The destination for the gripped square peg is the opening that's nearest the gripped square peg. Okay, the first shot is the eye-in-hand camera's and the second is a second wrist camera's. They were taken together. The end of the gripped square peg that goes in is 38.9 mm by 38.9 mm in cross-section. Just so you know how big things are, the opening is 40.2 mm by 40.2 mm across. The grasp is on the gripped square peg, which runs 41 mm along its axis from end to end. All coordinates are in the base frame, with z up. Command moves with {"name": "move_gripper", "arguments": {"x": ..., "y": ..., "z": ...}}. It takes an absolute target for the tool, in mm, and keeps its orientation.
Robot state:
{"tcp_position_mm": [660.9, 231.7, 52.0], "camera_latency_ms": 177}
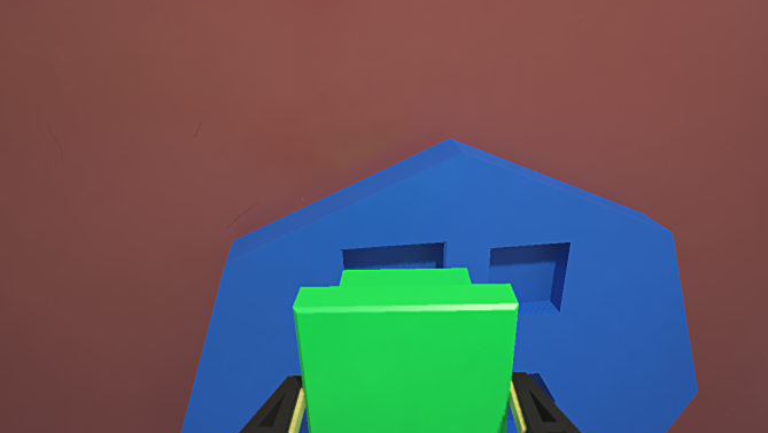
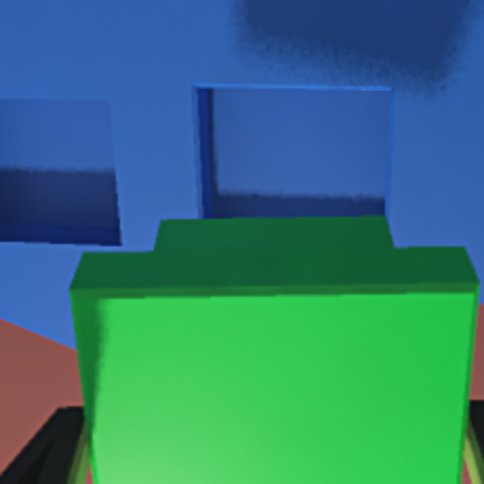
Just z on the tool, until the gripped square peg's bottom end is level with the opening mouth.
{"name": "move_gripper", "arguments": {"x": 660.9, "y": 231.7, "z": 12.6}}
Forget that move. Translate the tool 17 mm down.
{"name": "move_gripper", "arguments": {"x": 660.9, "y": 231.7, "z": 35.0}}
